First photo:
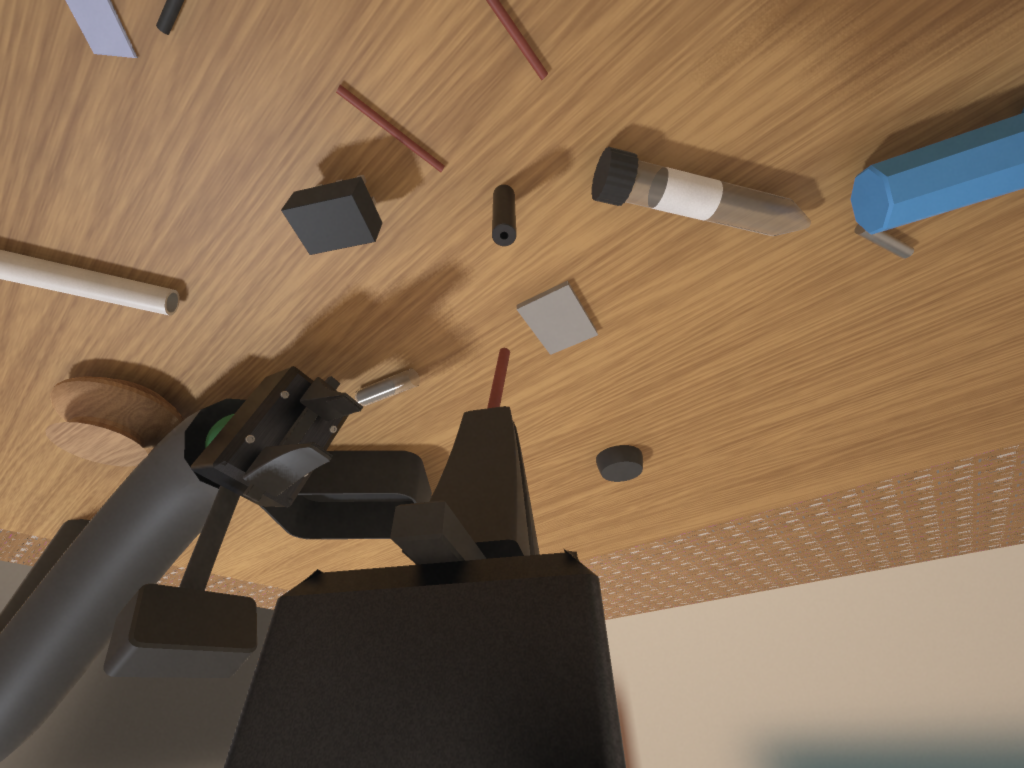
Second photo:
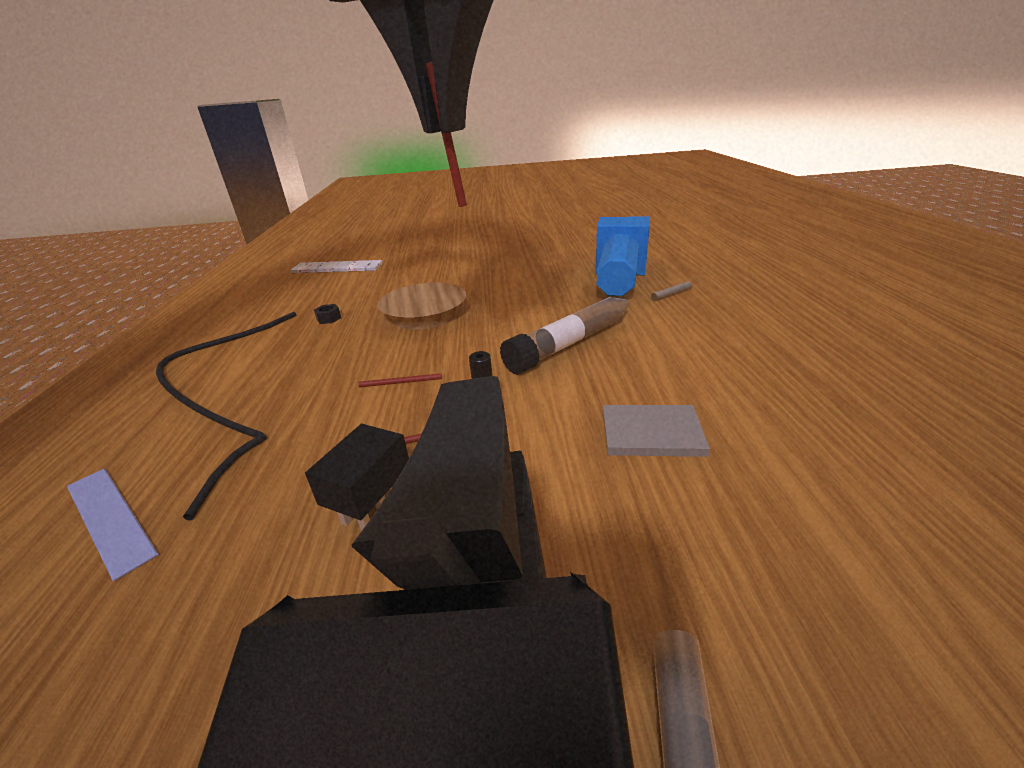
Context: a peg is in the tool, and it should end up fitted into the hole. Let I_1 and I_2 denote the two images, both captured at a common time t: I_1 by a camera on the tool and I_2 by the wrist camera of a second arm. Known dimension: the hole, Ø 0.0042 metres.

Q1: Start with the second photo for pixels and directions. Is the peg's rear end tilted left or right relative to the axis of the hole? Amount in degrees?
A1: 7° left
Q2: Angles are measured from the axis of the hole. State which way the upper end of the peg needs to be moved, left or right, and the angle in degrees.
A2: Right, 7 degrees
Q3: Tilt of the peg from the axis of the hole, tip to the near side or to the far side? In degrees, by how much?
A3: 5° to the far side
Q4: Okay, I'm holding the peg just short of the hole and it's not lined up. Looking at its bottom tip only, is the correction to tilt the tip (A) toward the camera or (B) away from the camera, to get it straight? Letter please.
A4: A
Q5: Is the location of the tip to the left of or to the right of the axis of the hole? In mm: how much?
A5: 0 mm
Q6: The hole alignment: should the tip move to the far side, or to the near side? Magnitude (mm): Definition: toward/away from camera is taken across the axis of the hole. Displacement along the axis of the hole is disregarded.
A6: 0 mm
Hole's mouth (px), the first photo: [504, 235]
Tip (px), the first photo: [504, 351]
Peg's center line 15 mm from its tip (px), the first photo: [498, 381]
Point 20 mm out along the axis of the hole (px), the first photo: [504, 258]
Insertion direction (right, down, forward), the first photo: [-0.02, -0.76, 0.65]
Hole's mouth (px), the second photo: [479, 356]
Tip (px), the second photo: [462, 205]
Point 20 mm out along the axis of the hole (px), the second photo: [475, 323]
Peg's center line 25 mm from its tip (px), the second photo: [449, 147]
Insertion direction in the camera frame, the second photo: [0.06, 0.84, 0.54]
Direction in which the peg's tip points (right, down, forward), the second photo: [0.16, 0.77, 0.61]
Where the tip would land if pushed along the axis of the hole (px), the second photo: [479, 356]
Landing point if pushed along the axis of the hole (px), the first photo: [504, 235]
